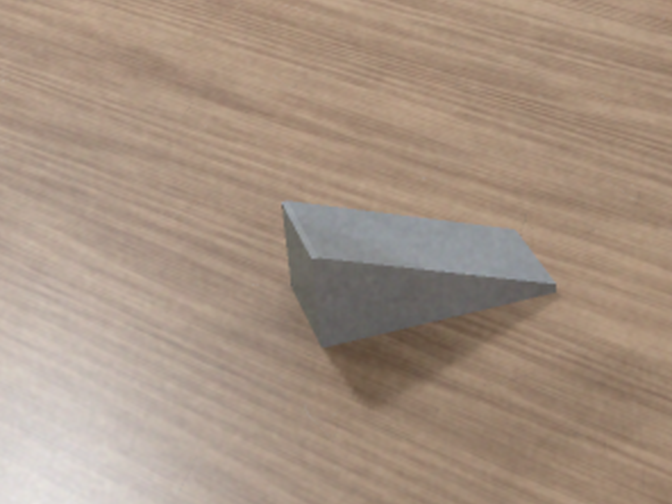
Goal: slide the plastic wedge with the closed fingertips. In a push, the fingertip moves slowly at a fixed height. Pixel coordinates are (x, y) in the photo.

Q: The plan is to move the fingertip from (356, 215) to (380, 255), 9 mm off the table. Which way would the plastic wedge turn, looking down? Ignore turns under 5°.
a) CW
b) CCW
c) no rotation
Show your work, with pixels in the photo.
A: In the photo, it goes mostly down.
The center of mass is at (388, 268). Projected to the push's height, it's at (389, 272).
The push's line passes through the center of mass.
Pushing down, through the center of mass, slides it with almost no turn.
Answer: c
